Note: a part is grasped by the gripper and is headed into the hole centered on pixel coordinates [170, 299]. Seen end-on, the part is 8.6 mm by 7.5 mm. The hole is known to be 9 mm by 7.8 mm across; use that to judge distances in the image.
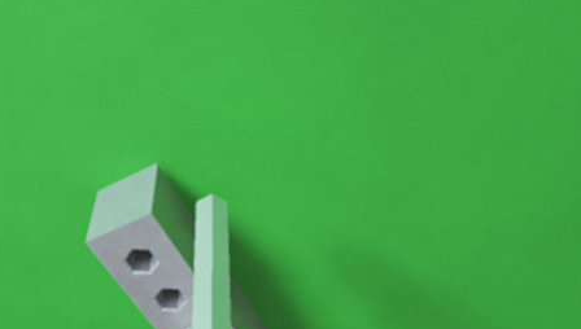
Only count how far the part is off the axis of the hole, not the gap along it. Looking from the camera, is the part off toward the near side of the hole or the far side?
Near side
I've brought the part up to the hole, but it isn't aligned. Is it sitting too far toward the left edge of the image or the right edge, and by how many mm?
The right edge, 10.0 mm
